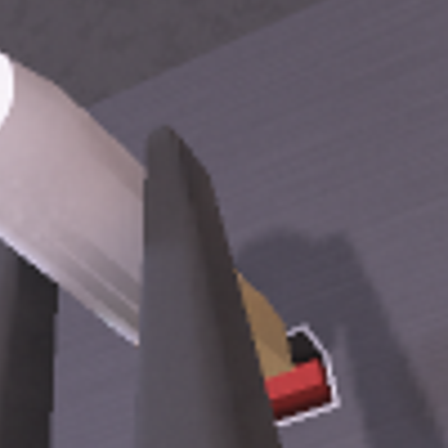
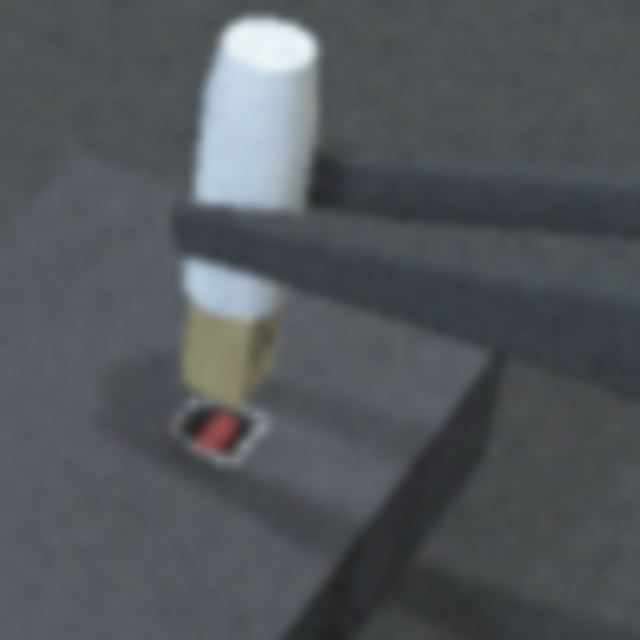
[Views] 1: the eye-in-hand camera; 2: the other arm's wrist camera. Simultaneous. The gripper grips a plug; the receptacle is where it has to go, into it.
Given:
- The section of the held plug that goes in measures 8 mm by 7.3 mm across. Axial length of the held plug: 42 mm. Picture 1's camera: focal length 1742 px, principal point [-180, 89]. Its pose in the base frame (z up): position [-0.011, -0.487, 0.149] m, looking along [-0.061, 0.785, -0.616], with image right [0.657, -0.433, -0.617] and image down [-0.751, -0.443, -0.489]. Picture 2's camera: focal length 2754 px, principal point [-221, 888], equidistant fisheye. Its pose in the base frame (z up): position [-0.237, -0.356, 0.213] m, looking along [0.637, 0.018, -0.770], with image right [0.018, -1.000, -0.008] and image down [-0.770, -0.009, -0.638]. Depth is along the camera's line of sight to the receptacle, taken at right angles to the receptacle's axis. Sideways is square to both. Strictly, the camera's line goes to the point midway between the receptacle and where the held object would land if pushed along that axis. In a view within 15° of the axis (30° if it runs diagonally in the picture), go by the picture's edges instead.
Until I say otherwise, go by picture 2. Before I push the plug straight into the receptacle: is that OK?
Yes. It's lined up and straight, so push it straight in.
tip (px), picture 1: [242, 347]
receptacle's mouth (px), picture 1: [281, 379]
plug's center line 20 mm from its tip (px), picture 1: [121, 243]
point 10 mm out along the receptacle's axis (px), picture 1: [225, 332]
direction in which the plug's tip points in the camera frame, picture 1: [0.61, 0.49, 0.62]
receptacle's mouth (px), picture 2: [217, 427]
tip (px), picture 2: [224, 378]
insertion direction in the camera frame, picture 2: [0.01, 0.64, 0.77]
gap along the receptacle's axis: 7.0 mm
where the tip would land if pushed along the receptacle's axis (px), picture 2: [217, 428]
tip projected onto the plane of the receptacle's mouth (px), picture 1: [280, 380]
